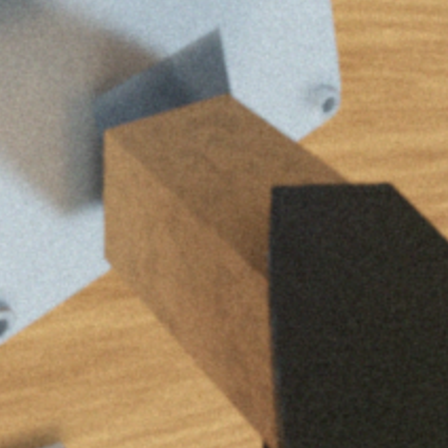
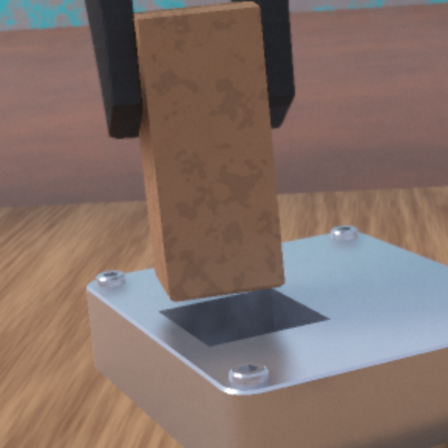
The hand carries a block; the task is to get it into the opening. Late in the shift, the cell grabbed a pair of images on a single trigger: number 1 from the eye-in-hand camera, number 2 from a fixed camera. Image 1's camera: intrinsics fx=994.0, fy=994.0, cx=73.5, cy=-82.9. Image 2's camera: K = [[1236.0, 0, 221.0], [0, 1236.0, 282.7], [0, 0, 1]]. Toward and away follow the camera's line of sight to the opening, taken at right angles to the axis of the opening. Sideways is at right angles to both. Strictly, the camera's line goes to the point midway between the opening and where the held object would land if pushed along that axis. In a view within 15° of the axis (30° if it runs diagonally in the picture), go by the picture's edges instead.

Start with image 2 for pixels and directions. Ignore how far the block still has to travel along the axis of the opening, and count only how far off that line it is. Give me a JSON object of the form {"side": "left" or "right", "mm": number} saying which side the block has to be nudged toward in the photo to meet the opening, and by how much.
{"side": "right", "mm": 4}
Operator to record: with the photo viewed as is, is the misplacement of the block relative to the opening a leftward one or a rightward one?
Leftward
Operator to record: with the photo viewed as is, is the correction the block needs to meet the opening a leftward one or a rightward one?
Rightward
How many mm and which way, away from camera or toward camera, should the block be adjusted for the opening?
5 mm toward the camera.
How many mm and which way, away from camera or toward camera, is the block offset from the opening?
5 mm away from the camera.
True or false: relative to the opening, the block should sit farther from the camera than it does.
False
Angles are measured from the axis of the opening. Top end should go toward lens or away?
toward
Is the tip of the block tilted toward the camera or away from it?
toward
